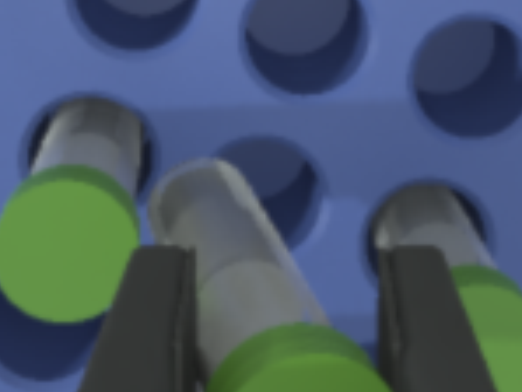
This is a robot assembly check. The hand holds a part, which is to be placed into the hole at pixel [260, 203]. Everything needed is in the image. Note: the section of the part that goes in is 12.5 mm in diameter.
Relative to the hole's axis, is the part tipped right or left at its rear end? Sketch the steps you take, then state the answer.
Tip at (199, 207)
30 mm back along its center line: (246, 310)
If it were straight, that would be at (199, 313)
The difference has a component of 46.3 px right
At about 10.58 px/mm, that's 46.3 / 10.58 = 4.4 mm
Its rear end leans asin(4.4 / 30) = 8° that way, so its tip points left
Final answer: right
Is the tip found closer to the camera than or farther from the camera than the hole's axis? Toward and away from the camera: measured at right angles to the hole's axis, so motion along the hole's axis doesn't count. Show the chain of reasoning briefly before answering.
Tip at (199, 207), hole at (260, 203)
Gap along the axis ≈ 13.2 mm
Pushed straight in, it lands at (199, 172)
Its miss has a component of 35.4 px closer to the camera
Scale that way ≈ 7.63 px/mm
Offset = 35.4 / 7.63 = 4.6 mm
Final answer: closer
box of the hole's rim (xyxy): [199, 143, 322, 262]
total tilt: 8°
